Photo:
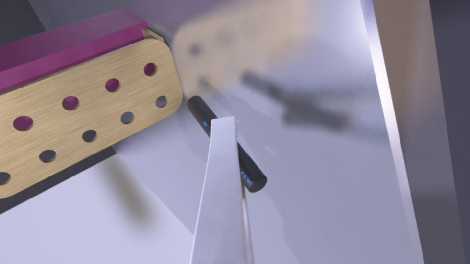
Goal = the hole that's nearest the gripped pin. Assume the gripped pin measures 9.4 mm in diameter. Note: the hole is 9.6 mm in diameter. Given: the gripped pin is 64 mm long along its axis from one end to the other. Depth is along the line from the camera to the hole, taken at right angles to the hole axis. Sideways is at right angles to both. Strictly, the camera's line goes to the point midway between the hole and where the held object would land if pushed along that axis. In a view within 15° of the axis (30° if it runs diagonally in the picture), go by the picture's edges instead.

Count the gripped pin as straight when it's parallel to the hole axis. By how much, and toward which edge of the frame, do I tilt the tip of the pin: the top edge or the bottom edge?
9° toward the bottom edge
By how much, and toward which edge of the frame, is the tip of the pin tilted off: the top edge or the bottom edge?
9° toward the top edge
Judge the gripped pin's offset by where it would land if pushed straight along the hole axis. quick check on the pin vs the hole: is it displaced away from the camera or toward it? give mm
toward the camera, 1.2 mm
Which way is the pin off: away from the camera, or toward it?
toward
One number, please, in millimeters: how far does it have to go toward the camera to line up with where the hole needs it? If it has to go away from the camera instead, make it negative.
-1.2 mm
